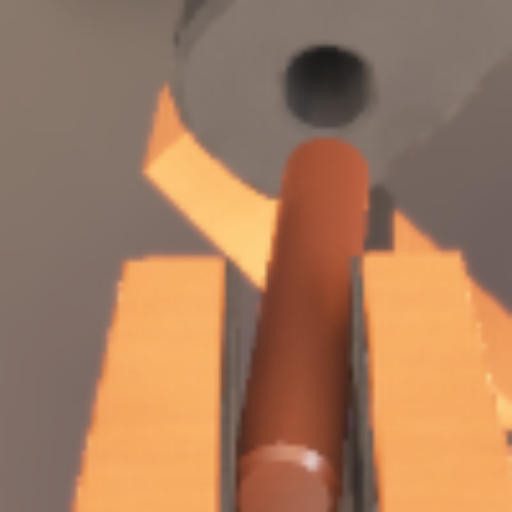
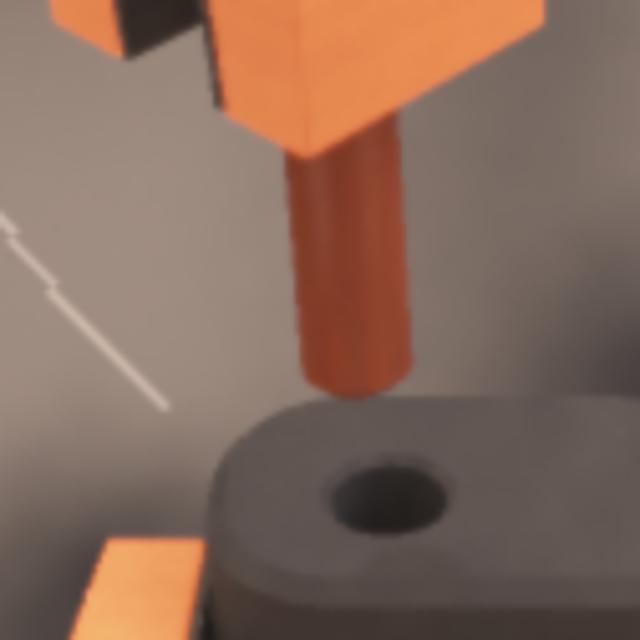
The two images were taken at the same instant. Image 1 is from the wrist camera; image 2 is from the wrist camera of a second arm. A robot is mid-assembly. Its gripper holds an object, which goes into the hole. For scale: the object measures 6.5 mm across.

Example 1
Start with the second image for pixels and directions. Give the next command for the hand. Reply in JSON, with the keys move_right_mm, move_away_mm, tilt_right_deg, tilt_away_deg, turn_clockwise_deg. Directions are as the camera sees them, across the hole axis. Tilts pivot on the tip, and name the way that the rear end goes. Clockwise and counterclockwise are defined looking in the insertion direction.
{"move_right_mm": 1.6, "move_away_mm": 1.5, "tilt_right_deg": 2, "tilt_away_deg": -2, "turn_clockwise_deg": 0}
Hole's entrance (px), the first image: [326, 90]
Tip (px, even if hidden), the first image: [327, 173]
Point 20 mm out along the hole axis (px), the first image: [324, 213]
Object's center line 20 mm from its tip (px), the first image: [308, 315]
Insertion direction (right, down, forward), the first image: [0.00, -0.27, 0.96]
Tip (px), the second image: [357, 374]
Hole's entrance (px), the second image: [388, 492]
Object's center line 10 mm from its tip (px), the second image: [347, 220]
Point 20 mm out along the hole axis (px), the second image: [382, 203]
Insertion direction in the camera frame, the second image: [0.00, 0.91, 0.42]
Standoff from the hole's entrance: 10 mm
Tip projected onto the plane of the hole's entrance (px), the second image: [361, 509]
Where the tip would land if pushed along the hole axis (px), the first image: [327, 116]
